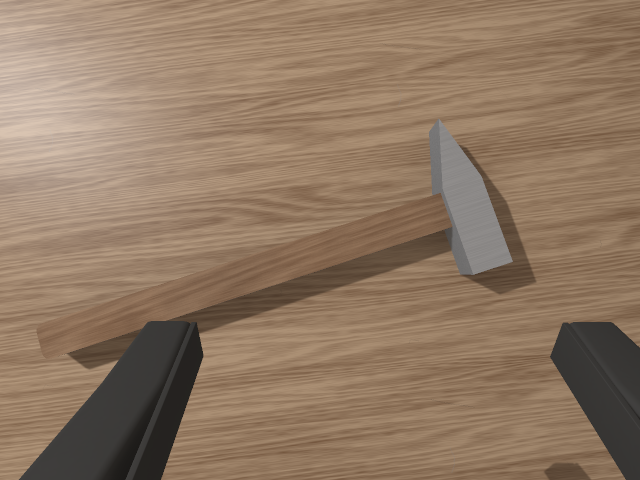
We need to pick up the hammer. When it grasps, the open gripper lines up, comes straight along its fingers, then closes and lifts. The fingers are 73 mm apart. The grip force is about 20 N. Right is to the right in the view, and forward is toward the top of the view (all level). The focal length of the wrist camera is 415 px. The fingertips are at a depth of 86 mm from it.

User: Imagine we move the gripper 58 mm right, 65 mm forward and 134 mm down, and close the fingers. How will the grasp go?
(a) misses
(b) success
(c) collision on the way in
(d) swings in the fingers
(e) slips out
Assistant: b

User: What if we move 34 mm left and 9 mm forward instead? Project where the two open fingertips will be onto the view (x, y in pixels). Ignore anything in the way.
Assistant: (39, 295) and (386, 295)

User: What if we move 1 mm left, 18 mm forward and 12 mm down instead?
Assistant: (212, 254) and (519, 253)

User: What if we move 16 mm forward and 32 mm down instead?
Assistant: (235, 265) and (492, 264)
